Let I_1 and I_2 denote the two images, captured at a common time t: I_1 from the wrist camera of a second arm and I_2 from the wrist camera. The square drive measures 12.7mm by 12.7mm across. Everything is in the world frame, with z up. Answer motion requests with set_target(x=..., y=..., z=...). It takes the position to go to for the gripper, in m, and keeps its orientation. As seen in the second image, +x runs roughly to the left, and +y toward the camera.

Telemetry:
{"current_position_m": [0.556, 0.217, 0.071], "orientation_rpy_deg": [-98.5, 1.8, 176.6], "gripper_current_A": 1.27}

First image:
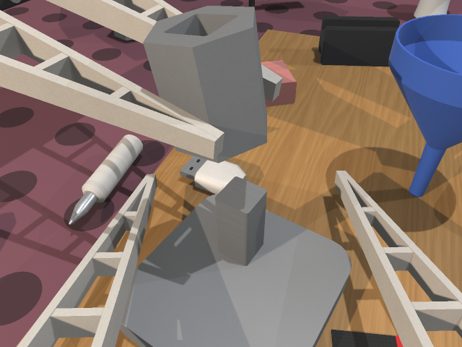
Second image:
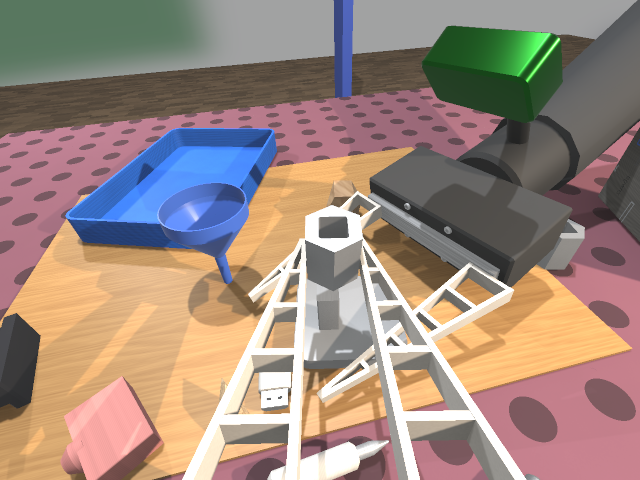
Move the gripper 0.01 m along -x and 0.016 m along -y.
set_target(x=0.546, y=0.201, z=0.071)

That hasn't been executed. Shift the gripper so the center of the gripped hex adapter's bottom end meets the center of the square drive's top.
set_target(x=0.558, y=0.212, z=0.047)
